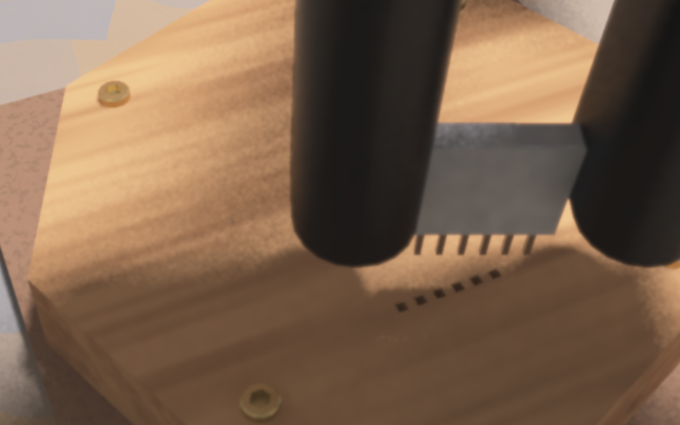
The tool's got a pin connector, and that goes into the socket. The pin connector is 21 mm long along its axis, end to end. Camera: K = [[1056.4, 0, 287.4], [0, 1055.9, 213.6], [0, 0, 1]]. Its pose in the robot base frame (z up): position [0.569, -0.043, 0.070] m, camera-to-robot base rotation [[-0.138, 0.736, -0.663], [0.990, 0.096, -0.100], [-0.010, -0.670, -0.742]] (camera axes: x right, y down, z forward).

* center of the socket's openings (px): [448, 289]
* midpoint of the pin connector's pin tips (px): [471, 252]
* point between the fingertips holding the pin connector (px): [488, 200]
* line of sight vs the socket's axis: 39°
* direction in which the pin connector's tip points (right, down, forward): [-0.02, 0.60, 0.80]
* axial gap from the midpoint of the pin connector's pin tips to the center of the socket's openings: 7 mm
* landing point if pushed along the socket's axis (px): [464, 287]

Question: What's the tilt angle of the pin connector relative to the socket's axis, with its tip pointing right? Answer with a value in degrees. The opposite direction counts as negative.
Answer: -3

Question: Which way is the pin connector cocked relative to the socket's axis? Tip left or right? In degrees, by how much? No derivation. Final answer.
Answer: 3° left

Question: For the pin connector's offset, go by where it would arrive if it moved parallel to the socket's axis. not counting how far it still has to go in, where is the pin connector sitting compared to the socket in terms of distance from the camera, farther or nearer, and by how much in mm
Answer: farther, 1 mm

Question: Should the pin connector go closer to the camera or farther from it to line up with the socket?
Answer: Closer

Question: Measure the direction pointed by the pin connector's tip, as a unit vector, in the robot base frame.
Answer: [-0.09, -0.04, -1.00]

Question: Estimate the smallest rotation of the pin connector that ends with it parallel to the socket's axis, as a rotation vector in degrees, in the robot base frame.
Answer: [2, -5, 0]

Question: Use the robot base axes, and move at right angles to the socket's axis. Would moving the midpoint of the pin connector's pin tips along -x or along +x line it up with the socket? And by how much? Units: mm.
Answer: 1 mm +x

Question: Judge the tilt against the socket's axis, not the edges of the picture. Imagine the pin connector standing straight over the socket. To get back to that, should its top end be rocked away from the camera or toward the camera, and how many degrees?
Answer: Away from the camera, 5 degrees.

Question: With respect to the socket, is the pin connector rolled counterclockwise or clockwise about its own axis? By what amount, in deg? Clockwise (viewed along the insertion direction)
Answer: 22° clockwise

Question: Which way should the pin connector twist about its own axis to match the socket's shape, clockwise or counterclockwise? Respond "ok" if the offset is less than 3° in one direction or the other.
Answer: counterclockwise
